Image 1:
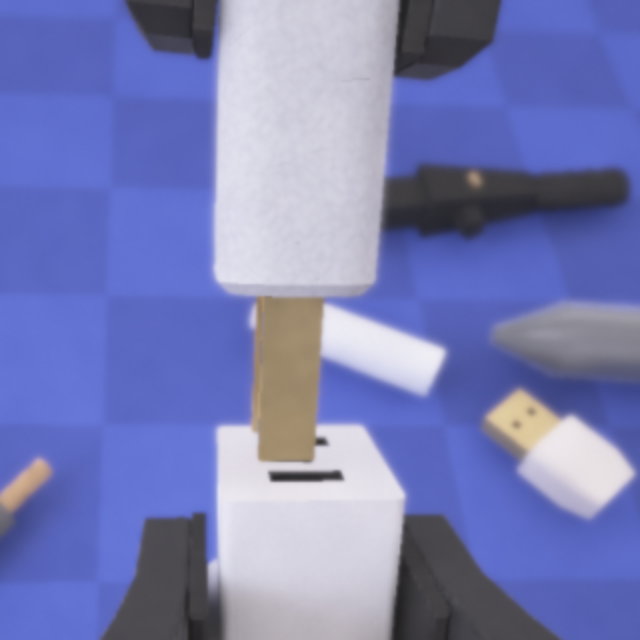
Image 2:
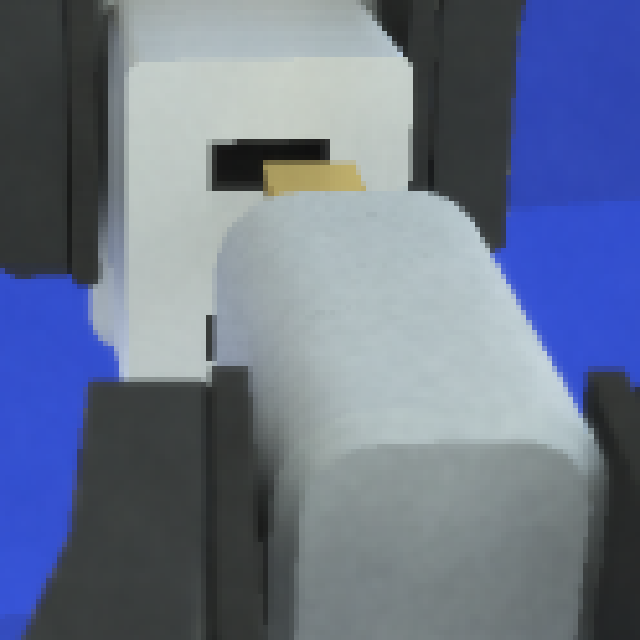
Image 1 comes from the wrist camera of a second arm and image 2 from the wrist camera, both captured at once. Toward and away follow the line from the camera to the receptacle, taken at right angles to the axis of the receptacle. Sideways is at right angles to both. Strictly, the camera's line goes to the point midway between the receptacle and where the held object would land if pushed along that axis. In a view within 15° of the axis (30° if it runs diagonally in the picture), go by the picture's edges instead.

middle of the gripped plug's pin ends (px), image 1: [280, 446]
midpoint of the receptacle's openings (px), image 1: [300, 458]
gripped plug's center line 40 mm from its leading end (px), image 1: [298, 64]
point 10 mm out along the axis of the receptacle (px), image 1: [303, 375]
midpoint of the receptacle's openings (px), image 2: [267, 252]
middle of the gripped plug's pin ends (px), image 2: [304, 258]
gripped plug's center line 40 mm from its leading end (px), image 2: [401, 539]
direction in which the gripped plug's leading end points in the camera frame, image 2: [-0.07, -0.44, 0.89]
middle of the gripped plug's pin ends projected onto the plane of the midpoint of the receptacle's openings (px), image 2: [301, 250]
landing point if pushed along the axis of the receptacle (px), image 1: [280, 458]
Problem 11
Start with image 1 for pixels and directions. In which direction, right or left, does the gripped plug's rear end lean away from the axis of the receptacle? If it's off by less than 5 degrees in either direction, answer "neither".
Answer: neither
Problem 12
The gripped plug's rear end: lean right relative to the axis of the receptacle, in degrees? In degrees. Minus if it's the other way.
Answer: 1
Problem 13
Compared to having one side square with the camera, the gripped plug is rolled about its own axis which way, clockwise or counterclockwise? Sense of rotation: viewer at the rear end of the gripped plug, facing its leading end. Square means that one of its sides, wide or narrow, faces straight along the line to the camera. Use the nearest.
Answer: counterclockwise
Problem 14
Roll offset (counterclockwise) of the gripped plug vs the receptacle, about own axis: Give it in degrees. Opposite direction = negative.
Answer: 0
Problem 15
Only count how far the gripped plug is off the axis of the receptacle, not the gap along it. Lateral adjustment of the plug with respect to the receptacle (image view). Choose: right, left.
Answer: Right
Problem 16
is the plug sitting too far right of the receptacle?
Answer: no
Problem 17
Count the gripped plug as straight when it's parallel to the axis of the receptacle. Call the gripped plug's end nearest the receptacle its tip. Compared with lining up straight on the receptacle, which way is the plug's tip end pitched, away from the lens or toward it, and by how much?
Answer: Toward the lens, 3°
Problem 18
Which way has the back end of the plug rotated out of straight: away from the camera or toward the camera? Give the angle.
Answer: Away from the camera, 3°
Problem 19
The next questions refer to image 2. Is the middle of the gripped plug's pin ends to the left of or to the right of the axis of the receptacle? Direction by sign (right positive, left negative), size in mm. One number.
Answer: 2
